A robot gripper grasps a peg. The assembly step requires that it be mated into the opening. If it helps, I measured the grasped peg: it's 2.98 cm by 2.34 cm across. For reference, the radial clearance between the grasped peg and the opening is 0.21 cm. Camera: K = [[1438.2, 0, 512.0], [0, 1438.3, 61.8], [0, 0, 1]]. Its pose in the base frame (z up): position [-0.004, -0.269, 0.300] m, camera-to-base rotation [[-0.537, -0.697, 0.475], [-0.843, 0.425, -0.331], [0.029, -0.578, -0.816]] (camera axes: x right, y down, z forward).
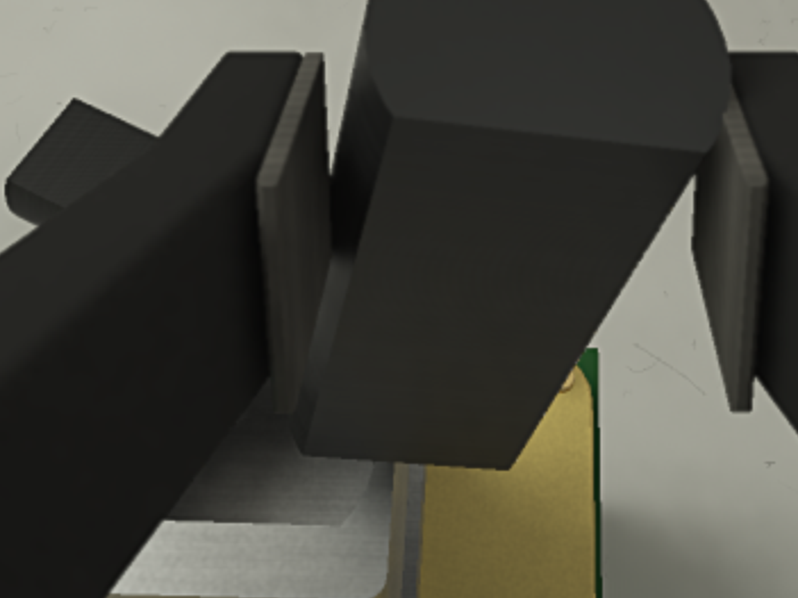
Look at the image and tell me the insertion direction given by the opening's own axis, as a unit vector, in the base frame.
[0.00, 0.00, -1.00]
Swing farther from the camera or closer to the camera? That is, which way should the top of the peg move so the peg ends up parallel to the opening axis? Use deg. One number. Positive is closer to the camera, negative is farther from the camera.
-3
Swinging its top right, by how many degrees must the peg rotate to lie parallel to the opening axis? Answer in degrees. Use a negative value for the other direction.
-10
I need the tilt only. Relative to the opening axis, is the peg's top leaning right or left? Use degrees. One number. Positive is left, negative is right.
-10
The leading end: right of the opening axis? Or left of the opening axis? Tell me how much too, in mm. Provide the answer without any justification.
Right, 20.9 mm
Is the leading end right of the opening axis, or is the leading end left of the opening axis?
Right
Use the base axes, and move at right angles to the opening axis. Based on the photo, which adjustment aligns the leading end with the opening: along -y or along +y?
+y
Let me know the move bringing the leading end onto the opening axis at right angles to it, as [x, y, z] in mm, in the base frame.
[9.5, 18.9, 0.0]
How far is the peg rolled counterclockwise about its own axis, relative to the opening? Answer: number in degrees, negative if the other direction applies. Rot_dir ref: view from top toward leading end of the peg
1
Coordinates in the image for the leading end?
(410, 394)
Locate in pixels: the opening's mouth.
(241, 437)
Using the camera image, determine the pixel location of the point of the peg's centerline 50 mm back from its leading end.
(492, 190)
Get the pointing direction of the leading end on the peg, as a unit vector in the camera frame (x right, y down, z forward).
[-0.21, 0.56, 0.80]
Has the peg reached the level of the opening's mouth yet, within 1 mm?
No
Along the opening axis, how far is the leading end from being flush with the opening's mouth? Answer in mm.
8.9 mm
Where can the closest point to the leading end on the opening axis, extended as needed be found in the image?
(231, 409)
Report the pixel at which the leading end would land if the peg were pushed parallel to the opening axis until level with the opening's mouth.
(412, 422)
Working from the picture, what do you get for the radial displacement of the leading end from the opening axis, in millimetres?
21.2 mm
